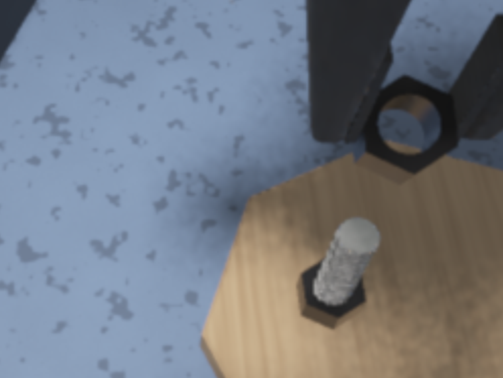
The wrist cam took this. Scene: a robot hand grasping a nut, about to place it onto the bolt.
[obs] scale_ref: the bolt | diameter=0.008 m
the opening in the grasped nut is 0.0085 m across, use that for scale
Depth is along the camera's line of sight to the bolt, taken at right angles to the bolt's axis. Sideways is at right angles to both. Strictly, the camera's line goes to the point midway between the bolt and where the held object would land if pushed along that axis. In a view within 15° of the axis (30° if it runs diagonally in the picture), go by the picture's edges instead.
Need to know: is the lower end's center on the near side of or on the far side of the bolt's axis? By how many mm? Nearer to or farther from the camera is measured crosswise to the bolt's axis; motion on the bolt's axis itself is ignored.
near side, 1 mm

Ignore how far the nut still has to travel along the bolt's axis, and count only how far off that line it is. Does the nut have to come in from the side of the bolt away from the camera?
No

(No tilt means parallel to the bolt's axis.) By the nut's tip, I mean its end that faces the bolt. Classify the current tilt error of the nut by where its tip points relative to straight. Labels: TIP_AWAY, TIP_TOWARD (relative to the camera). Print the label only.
TIP_AWAY

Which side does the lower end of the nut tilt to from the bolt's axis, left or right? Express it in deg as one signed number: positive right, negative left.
-9

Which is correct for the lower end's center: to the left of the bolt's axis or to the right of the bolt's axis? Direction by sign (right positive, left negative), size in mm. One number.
-2

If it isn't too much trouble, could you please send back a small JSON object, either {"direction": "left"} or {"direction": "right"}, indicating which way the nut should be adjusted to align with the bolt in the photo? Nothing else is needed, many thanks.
{"direction": "right"}
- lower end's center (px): (394, 137)
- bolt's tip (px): (358, 235)
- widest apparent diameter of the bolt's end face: 43 px
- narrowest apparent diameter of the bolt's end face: 35 px
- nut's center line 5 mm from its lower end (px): (405, 127)
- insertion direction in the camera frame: [0.07, 0.44, 0.89]
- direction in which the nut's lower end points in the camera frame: [0.08, 0.11, 0.99]
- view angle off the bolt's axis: 31 degrees
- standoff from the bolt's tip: 31 mm
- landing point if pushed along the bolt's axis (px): (348, 235)
